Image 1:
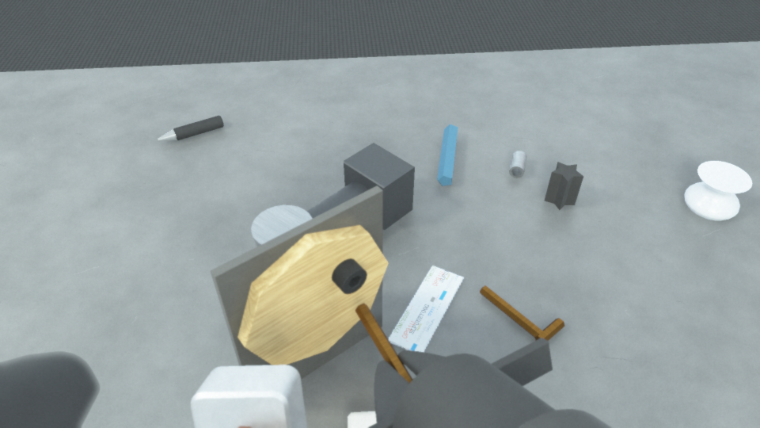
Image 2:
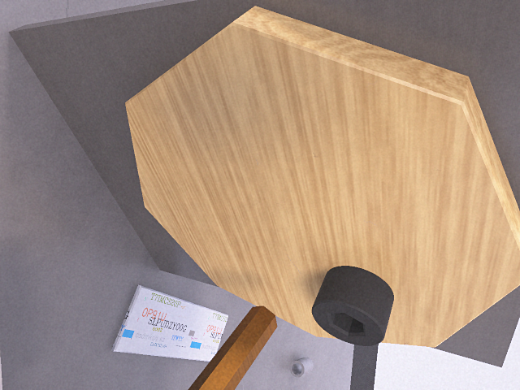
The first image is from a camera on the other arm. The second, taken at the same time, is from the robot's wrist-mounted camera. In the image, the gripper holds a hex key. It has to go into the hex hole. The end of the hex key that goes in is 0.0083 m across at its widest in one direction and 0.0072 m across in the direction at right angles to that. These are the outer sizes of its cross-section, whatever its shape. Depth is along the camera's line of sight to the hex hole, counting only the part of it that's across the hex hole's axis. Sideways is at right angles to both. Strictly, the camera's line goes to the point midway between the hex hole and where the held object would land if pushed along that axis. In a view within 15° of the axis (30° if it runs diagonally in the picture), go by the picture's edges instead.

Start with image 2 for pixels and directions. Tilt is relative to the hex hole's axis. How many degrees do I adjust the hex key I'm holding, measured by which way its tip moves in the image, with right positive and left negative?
-8°

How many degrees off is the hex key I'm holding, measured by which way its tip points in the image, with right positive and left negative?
8°

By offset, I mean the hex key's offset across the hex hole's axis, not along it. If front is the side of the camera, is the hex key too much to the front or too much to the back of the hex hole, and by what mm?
Too much to the back, 8.3 mm.

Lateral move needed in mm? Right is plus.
19.2 mm

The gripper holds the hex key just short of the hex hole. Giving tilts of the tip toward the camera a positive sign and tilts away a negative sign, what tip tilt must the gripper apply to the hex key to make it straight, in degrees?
+7°

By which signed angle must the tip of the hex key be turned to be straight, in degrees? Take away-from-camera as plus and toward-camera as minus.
-7°

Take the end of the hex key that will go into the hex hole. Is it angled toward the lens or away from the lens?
Away from the lens
